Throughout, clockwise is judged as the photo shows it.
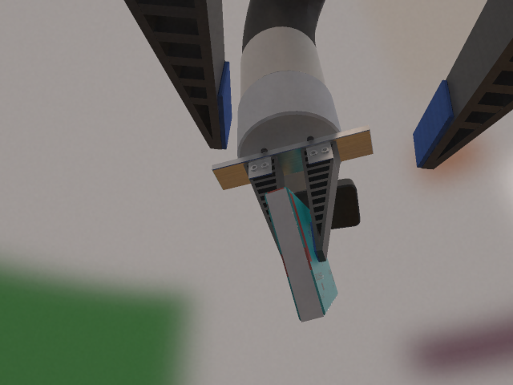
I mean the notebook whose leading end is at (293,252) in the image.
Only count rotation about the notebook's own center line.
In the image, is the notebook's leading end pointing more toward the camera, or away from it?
Toward

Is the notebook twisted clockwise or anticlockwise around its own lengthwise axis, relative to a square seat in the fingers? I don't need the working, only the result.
Anticlockwise
